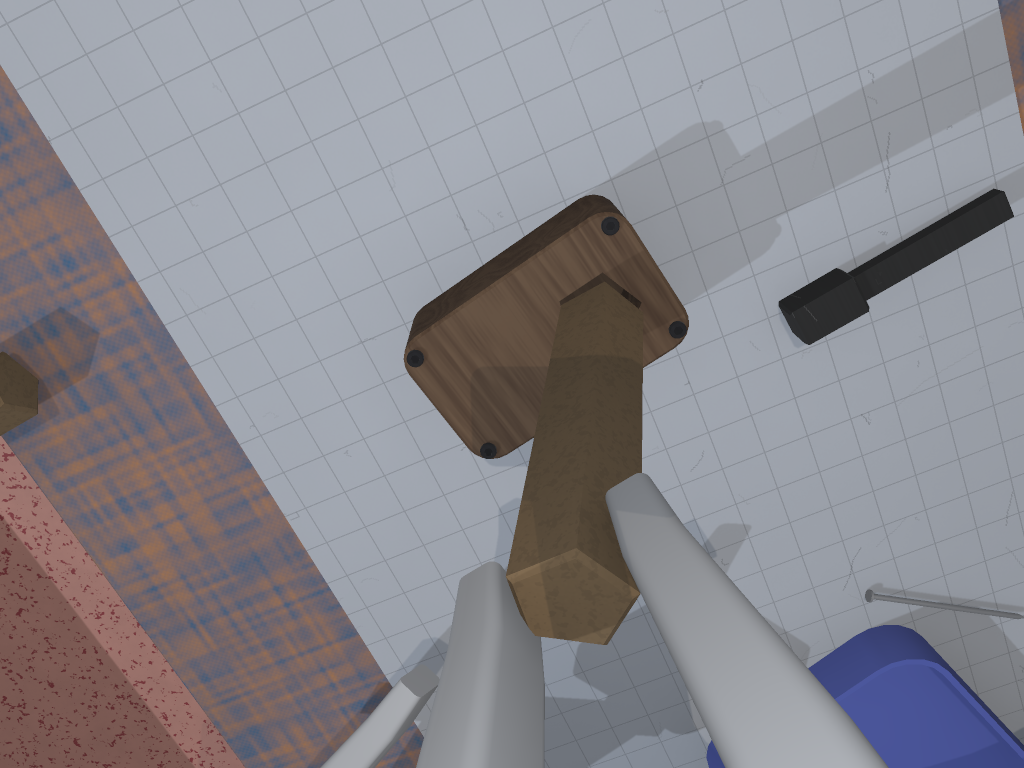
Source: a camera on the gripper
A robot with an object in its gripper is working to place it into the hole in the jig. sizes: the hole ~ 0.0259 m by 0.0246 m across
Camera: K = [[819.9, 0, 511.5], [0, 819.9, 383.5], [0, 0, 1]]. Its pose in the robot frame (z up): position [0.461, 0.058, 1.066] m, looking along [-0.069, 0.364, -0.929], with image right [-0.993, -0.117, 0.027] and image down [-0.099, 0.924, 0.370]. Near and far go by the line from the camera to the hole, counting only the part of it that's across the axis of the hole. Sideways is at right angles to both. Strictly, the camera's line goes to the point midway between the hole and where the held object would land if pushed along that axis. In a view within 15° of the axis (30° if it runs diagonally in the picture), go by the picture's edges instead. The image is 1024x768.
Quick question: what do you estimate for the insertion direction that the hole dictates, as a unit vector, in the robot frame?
[0.00, 0.00, -1.00]
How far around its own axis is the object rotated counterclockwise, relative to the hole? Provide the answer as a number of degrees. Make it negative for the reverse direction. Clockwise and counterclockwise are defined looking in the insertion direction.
-1
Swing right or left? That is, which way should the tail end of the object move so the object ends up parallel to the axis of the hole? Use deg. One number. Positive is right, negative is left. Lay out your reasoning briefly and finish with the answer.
Tip at (601, 319)
50 mm back along its center line: (591, 405)
If it were straight, that would be at (626, 377)
The difference has a component of 43.1 px left
At about 3.92 px/mm, that's 43.1 / 3.92 = 11.0 mm
Its tail end leans asin(11.0 / 50) = 13° that way, so its tip points right
Answer: 13
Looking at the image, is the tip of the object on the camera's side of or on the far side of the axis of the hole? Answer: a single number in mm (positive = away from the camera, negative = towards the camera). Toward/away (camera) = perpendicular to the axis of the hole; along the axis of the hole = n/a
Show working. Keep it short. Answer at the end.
Tip at (601, 319), hole at (599, 314)
Gap along the axis ≈ 4.2 mm
Pushed straight in, it lands at (599, 315)
Its miss has a component of 0.1 px away from the camera
Scale that way ≈ 3.01 px/mm
Offset = 0.1 / 3.01 = 0.0 mm
Answer: 0.0
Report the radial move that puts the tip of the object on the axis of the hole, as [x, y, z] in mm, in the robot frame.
[-0.1, -0.1, 0.0]
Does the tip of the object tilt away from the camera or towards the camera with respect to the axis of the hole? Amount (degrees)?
towards, 5 degrees
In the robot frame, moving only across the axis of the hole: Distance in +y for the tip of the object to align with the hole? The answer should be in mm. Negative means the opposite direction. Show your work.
Move right ≈ 0.1 mm, along [-0.85, -0.52, 0.00]
Move away from the camera ≈ 0.0 mm, along [-0.52, 0.85, 0.00]
y: 0.1 × -0.52 + 0.0 × 0.85 = -0.1 mm
Answer: -0.1
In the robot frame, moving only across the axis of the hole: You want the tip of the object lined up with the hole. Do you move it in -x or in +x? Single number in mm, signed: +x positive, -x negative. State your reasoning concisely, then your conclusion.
Move right ≈ 0.1 mm, along [-0.85, -0.52, 0.00]
Move away from the camera ≈ 0.0 mm, along [-0.52, 0.85, 0.00]
x: 0.1 × -0.85 + 0.0 × -0.52 = -0.1 mm
Answer: -0.1
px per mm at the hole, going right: 3.2
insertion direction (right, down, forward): [-0.03, -0.37, 0.93]
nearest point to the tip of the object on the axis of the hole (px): (601, 318)
